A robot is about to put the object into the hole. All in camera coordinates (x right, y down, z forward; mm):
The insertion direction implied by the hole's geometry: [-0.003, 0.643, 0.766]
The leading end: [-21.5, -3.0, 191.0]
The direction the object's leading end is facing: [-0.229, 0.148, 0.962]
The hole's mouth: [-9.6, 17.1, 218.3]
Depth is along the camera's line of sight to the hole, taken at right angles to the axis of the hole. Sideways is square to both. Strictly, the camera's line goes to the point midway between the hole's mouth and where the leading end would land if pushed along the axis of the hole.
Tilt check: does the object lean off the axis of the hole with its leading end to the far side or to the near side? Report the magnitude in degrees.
32 deg to the far side
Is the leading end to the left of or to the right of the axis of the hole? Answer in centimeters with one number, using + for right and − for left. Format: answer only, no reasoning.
-1.22
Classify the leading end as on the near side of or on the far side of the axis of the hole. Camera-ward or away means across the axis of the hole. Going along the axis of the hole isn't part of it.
near side
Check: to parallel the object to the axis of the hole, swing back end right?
no
